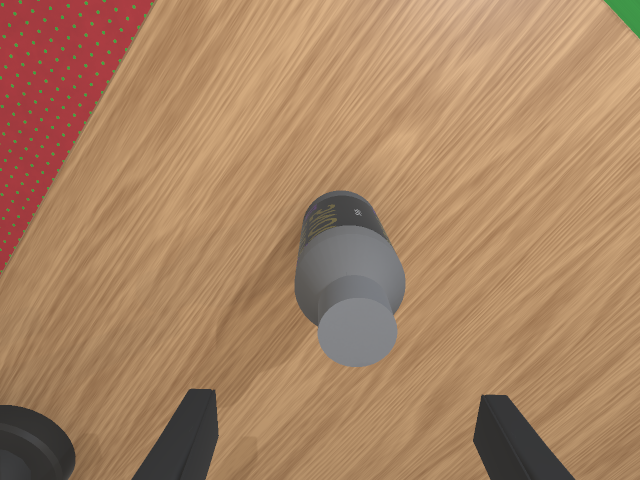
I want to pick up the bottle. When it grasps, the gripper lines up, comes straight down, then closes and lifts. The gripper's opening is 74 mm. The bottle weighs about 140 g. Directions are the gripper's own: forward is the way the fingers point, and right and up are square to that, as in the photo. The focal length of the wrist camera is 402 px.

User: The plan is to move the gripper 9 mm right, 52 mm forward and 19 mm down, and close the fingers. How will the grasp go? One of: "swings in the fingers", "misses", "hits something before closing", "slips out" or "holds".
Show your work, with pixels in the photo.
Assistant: Open fingertips: (272, 358) and (446, 362)
Their height above the table: 104 mm
Way in: clear.
Between the pads: nothing. They close 4 mm to the side of it.
Answer: misses
